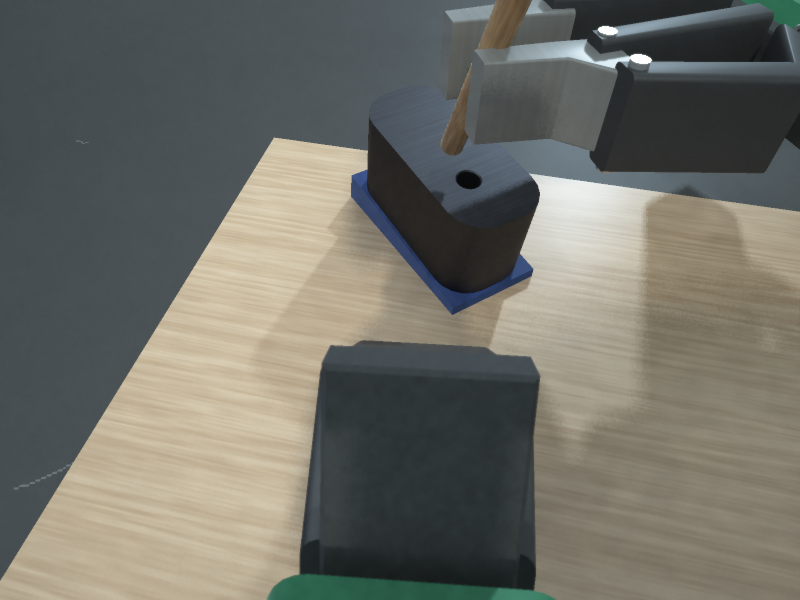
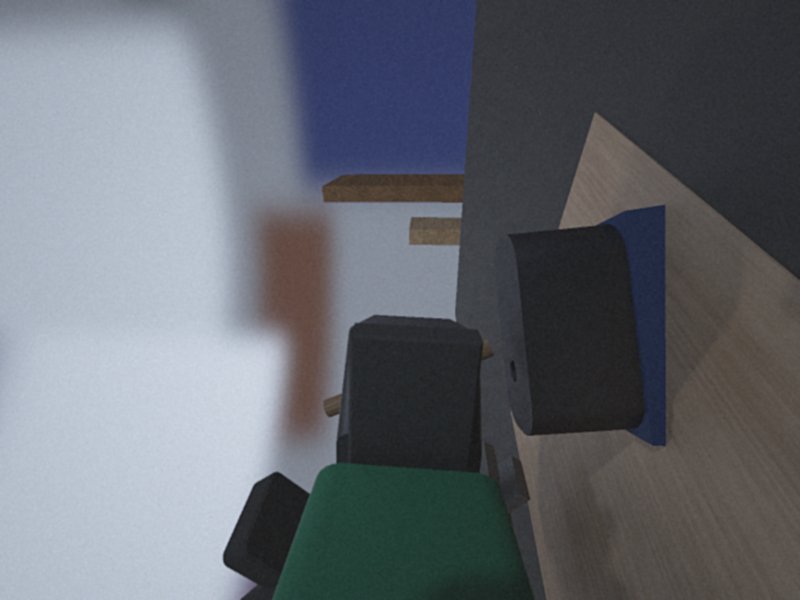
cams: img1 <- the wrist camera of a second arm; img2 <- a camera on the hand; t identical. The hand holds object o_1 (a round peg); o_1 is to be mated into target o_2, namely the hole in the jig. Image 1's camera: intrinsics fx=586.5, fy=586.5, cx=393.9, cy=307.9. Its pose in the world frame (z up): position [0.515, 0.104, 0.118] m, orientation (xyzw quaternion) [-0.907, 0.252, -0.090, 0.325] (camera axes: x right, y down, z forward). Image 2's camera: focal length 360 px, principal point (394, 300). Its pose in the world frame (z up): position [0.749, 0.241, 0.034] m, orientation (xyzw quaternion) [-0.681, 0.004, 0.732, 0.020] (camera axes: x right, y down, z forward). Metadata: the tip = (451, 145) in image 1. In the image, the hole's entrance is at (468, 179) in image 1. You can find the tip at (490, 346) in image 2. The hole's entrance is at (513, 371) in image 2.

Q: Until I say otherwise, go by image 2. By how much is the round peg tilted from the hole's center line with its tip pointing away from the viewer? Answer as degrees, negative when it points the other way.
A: -6

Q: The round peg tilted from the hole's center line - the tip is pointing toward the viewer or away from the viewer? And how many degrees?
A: 6° toward

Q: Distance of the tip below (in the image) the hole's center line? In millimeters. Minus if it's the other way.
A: -9.4

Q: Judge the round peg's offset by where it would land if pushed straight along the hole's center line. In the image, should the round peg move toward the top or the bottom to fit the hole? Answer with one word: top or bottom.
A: bottom

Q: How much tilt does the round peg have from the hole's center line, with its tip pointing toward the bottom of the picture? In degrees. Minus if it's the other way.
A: -16

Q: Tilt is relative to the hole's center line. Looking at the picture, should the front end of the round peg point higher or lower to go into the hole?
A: lower
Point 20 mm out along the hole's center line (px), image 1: (480, 128)
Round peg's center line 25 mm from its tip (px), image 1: (473, 94)
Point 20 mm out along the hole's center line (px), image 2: (458, 375)
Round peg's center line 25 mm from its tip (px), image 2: (427, 370)
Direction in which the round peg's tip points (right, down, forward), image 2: [0.92, -0.38, -0.12]
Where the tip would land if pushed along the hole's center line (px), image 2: (509, 345)
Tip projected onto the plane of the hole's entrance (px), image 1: (448, 162)

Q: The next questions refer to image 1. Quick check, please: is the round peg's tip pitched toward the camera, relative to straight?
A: No
